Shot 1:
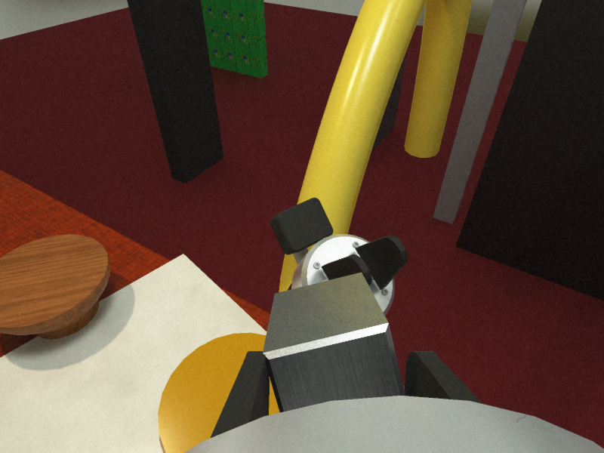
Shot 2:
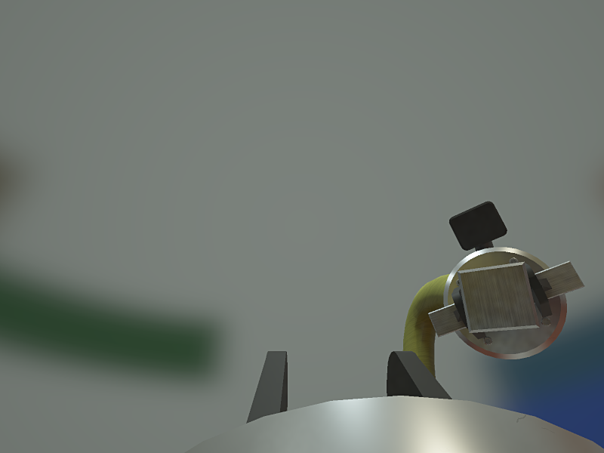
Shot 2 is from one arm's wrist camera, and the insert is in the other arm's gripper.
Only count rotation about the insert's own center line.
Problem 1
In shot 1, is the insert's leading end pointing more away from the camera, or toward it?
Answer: Away
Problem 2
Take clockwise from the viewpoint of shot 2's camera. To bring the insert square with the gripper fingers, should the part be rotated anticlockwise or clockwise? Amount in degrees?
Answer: 14° anticlockwise
